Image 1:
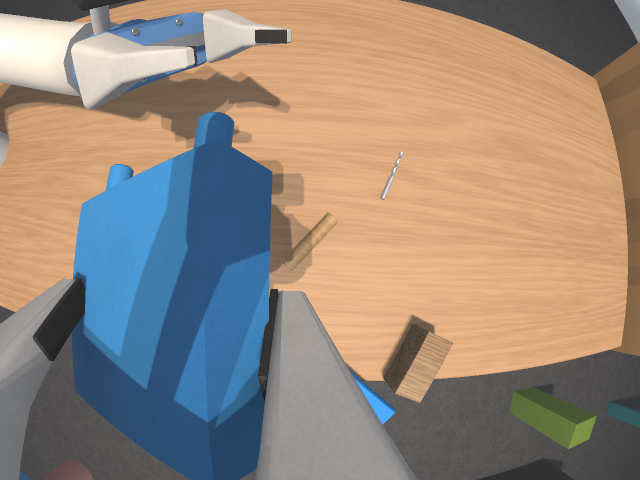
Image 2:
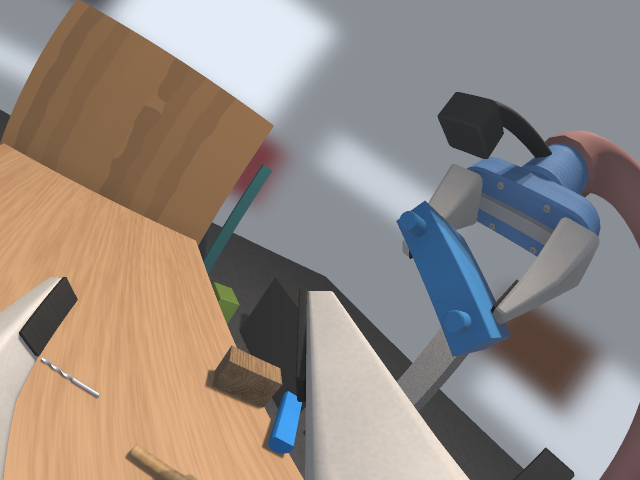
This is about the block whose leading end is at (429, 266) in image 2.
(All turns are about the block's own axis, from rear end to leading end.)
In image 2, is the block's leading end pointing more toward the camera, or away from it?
toward
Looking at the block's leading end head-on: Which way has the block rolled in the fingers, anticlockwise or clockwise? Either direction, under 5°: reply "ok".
clockwise
